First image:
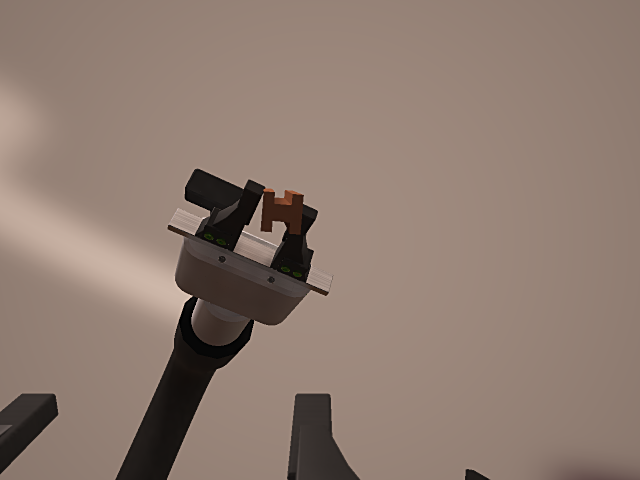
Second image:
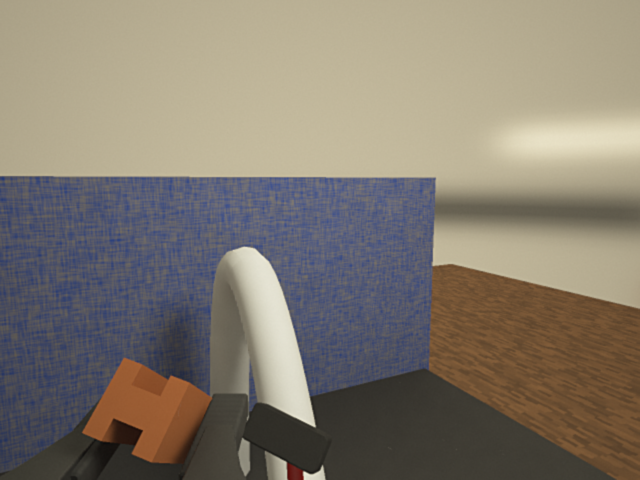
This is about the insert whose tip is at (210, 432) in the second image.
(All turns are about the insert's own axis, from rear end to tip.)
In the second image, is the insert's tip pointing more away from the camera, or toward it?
away

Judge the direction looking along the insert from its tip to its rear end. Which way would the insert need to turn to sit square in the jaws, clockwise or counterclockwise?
clockwise

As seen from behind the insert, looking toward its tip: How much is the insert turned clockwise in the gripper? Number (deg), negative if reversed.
19
